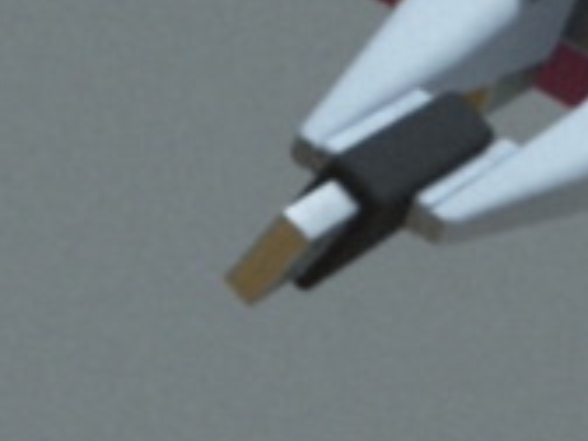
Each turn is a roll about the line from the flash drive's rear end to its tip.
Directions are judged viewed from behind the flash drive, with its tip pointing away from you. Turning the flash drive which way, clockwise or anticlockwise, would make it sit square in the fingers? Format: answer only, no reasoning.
Clockwise
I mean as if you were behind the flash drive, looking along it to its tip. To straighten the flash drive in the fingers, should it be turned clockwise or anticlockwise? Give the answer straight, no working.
Clockwise
